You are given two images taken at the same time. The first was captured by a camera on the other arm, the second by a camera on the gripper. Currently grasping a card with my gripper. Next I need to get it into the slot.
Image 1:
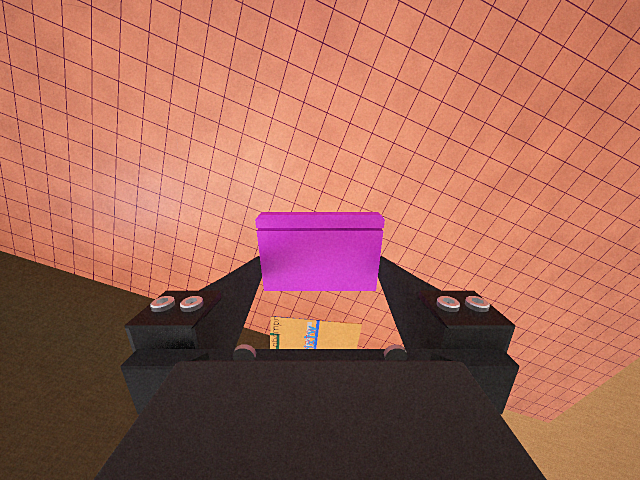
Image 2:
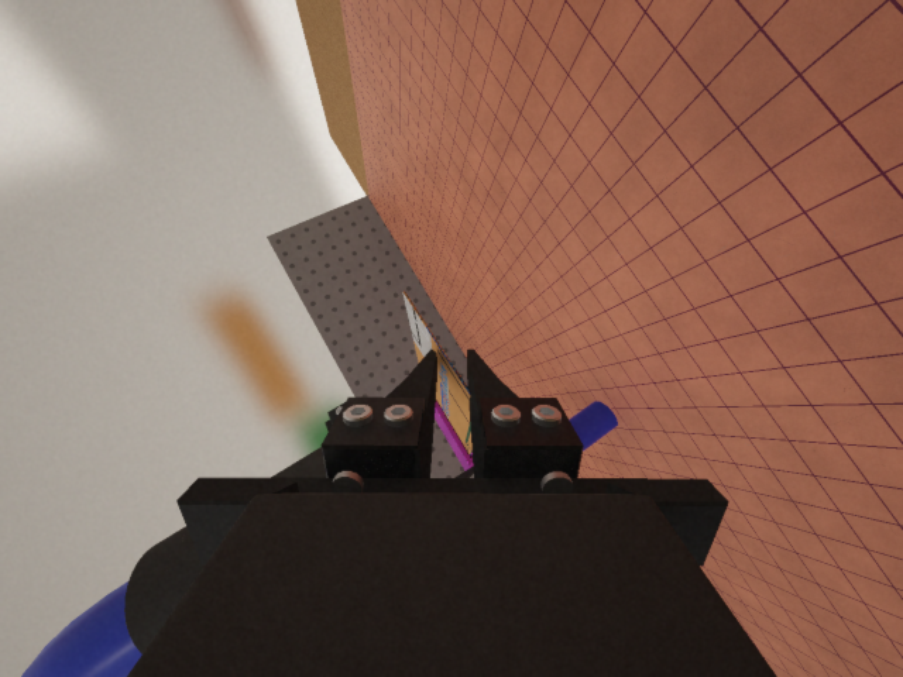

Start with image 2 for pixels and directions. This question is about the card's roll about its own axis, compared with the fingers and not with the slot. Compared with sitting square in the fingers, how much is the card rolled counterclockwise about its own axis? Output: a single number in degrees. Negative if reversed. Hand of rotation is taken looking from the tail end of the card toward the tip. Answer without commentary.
31
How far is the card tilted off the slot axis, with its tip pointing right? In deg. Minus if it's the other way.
-1
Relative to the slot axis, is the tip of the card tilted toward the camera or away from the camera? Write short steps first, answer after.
If it were straight, the card would be seen about 19° from end-on
It's seen about 14° from end-on
Its tail end leans 19 - 14 = 5° toward the camera, so its tip points away from the camera
Answer: Away
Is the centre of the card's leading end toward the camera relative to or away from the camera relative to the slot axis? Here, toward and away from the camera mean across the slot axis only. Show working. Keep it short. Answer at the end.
Image 2: tip at (444, 411), slot at (448, 418)
Image 1: tip at (316, 319), slot at (319, 287)
Let g be the gap along the axis, d the offset away from image 2's camera, and s the offset to the right in image 2
s ≈ -1.8 mm
In image 2 it looks 4.0 mm out along the axis: 0.31 g + 0.95 d + 0.01 s = 4.0
In image 1 it looks 19.0 mm out along the axis: 0.81 g - 0.22 d - 0.55 s = 19.0
Solving: g = 21.5 mm, d = -2.8 mm
Answer: Toward
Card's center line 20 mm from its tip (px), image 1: (313, 344)
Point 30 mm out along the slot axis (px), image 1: (319, 327)
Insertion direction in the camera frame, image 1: [0.00, -0.91, -0.42]
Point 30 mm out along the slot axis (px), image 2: (446, 401)
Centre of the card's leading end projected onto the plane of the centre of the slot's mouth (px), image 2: (446, 423)
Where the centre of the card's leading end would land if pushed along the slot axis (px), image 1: (316, 290)
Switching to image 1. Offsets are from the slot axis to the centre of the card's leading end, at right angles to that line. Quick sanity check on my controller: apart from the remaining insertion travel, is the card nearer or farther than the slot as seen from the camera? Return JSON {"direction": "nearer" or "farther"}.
{"direction": "nearer"}
